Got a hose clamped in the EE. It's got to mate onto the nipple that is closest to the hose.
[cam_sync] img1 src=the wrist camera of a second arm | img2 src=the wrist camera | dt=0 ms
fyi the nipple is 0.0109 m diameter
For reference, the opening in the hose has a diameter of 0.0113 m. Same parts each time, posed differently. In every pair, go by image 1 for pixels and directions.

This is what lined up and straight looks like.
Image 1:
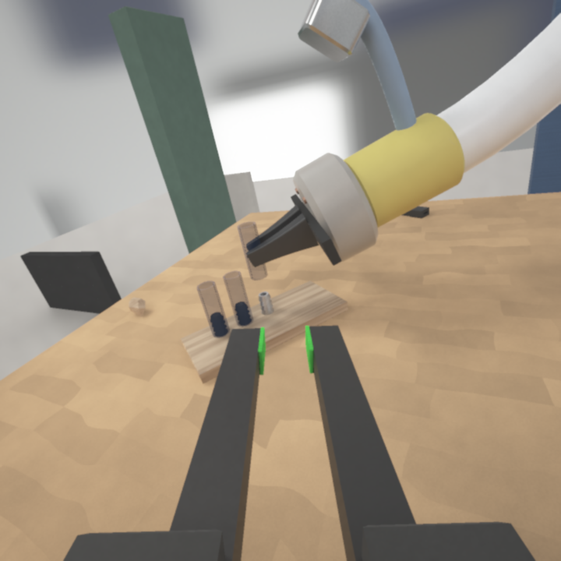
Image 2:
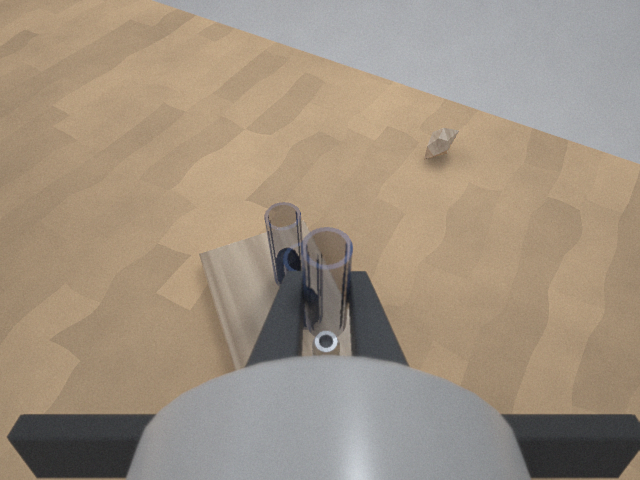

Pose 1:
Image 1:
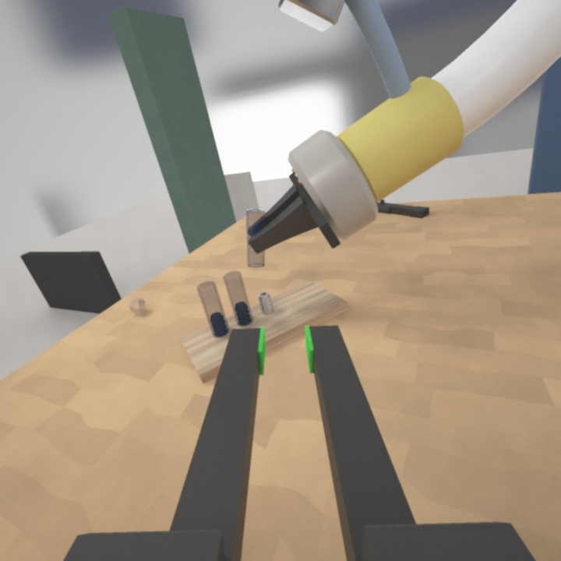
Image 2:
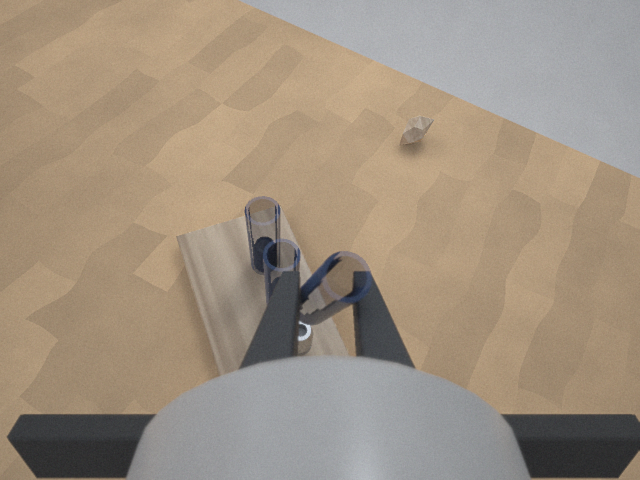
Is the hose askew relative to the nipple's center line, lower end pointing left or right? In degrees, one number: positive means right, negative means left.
-12

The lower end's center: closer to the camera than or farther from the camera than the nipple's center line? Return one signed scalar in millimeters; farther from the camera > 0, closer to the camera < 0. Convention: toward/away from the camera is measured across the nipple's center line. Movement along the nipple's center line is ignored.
2.8

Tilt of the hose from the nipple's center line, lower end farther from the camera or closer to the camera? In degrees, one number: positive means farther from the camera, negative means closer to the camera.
-9

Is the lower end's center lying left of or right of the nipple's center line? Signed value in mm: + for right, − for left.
-0.2

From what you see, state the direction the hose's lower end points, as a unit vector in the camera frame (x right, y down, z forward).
[0.00, 0.96, 0.27]

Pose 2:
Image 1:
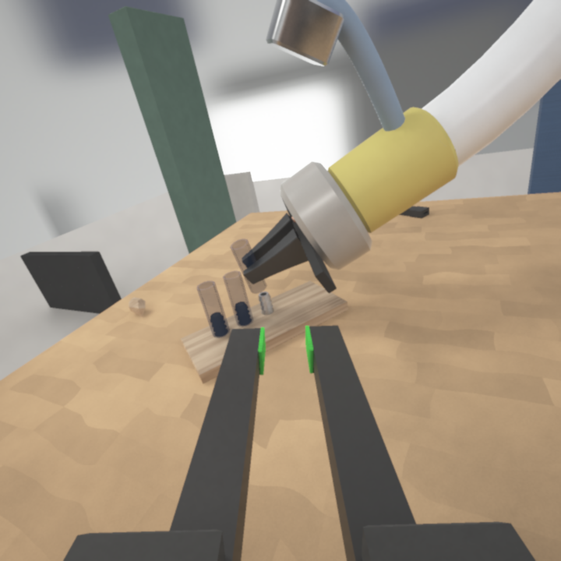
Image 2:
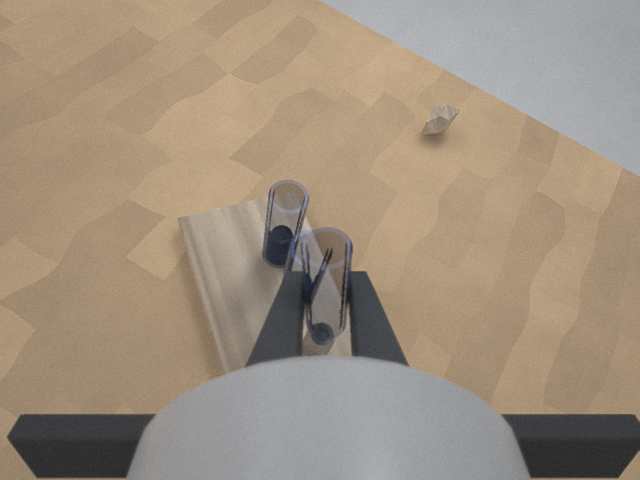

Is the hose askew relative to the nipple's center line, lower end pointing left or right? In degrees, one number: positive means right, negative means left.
8

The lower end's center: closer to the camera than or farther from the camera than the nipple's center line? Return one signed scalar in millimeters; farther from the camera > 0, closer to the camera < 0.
0.5

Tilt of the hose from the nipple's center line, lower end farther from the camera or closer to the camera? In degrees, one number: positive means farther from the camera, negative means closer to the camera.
9

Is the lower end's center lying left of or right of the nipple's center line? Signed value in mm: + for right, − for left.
-2.6

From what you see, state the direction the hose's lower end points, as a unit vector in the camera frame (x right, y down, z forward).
[0.30, 0.76, 0.58]

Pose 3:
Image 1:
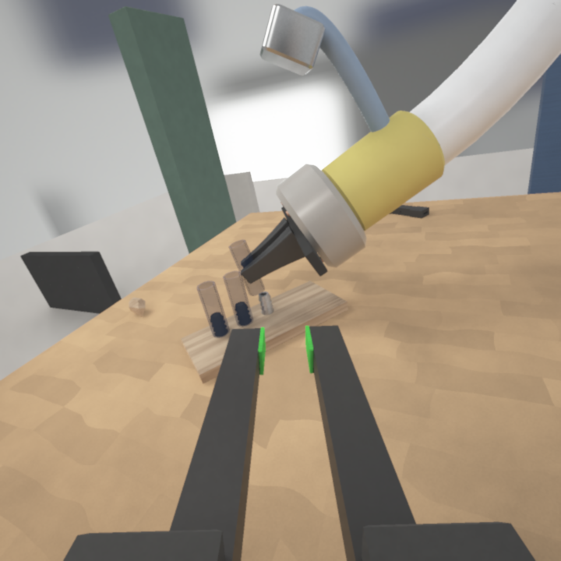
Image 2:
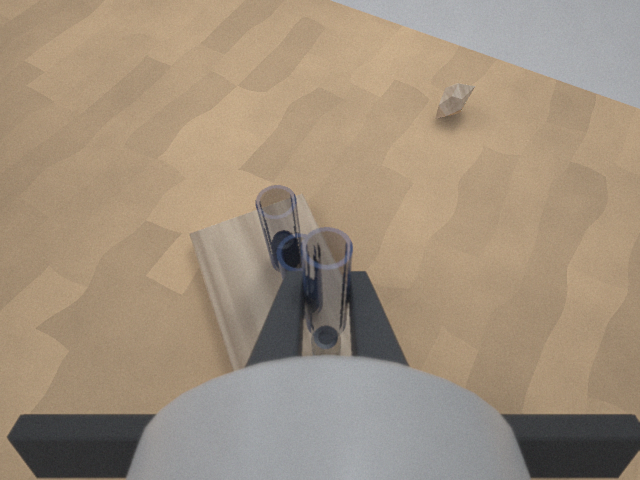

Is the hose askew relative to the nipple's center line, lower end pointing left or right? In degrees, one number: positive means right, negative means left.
8

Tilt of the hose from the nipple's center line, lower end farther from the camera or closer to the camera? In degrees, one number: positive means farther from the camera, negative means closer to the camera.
-1

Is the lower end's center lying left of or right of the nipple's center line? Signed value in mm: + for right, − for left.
-4.5

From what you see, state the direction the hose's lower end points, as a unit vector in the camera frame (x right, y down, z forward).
[0.32, 0.85, 0.42]

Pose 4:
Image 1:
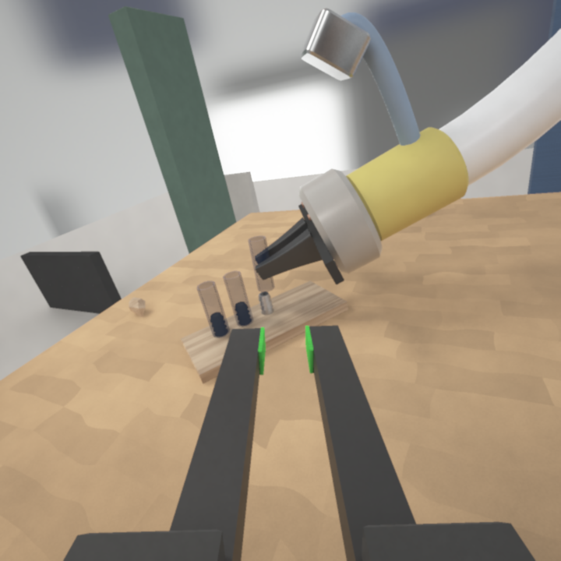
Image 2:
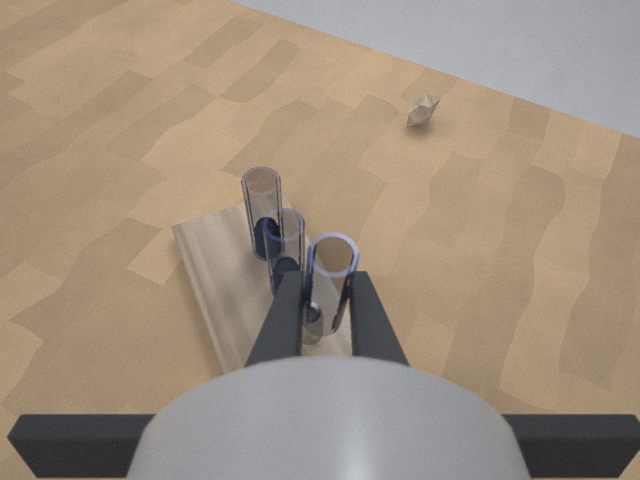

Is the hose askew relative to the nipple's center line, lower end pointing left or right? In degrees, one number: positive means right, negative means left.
-3

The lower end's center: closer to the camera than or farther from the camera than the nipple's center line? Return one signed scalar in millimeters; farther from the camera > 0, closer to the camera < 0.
4.1

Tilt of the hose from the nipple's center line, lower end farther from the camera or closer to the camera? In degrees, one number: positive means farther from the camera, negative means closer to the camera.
-2

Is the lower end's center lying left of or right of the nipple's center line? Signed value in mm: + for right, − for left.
3.4

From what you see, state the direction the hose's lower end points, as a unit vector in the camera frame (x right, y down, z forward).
[0.15, 0.90, 0.40]
